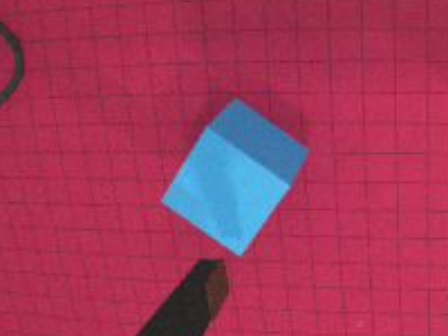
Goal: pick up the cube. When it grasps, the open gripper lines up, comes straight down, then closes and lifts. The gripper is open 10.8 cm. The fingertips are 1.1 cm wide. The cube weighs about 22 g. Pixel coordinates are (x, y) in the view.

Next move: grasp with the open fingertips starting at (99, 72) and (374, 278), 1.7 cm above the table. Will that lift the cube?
Yes
